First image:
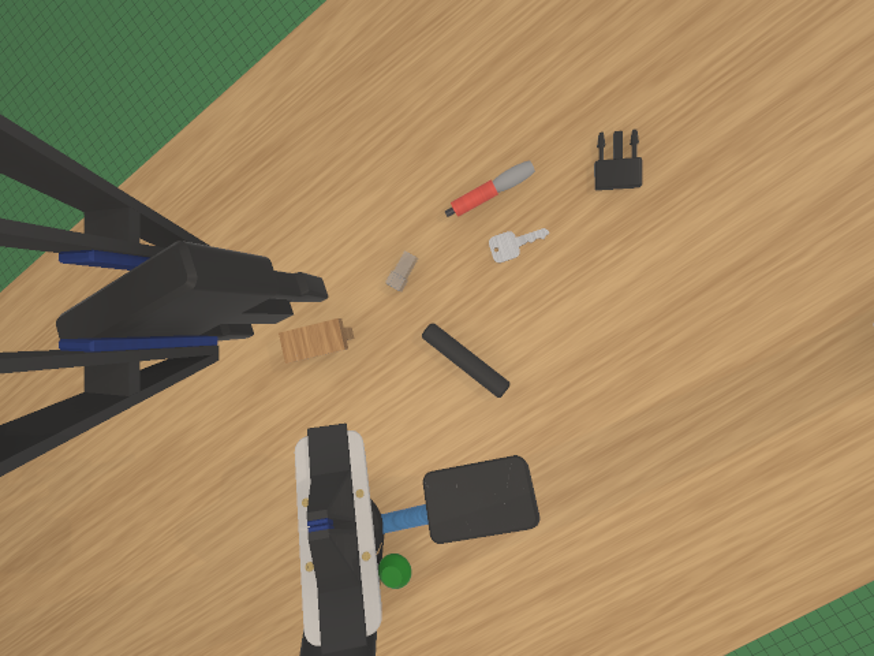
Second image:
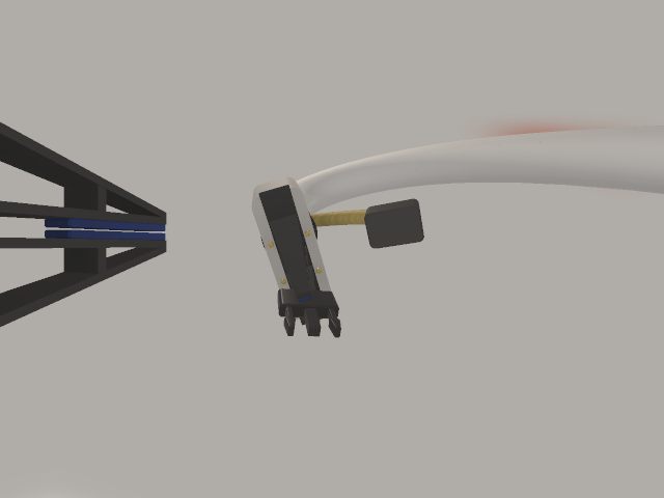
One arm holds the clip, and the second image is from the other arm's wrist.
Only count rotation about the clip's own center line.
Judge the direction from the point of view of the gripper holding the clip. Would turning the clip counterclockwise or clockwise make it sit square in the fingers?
clockwise
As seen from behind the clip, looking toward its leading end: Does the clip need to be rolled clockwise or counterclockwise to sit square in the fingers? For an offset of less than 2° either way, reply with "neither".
clockwise
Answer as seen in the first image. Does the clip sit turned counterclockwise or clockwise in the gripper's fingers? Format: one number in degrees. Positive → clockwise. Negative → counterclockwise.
-23
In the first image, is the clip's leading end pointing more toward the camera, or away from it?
away
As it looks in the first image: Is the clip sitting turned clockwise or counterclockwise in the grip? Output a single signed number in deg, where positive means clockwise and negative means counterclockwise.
-23
